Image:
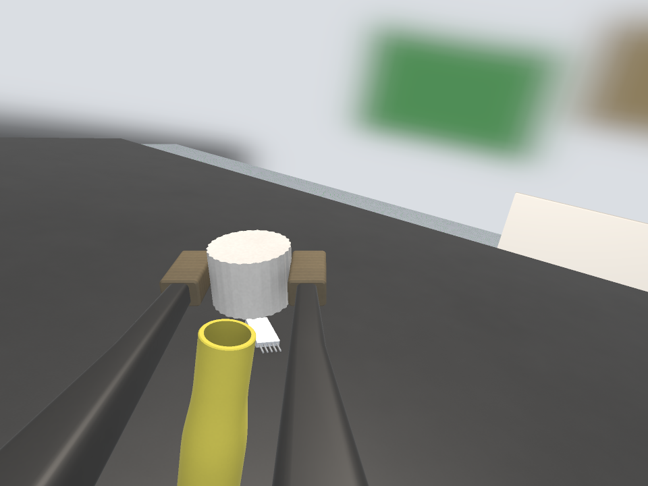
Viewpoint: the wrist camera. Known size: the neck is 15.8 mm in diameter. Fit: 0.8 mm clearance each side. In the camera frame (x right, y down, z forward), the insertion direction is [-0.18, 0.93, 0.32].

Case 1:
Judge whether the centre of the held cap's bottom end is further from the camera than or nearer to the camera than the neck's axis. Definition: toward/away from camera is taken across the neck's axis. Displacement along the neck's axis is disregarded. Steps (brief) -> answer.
Lower end at (253, 297), neck at (227, 333)
Gap along the axis ≈ 9.3 mm
Pushed straight on, it lands at (249, 325)
Its miss has a component of 9.5 px further from the camera
Scale that way ≈ 1.89 px/mm
Offset = 9.5 / 1.89 = 5.0 mm
Answer: Further

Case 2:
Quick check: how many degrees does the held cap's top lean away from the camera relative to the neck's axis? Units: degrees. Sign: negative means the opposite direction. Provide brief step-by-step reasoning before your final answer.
If it were straight, the held cap would be seen about 63° from end-on
It's seen about 59° from end-on
Its top leans 63 - 59 = 4° nearer to the camera, so its lower end points further from the camera
Answer: -4
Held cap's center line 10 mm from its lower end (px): (250, 265)
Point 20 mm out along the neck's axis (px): (235, 267)
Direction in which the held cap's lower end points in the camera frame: [0.00, 0.92, 0.40]
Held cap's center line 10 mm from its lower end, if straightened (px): (257, 264)
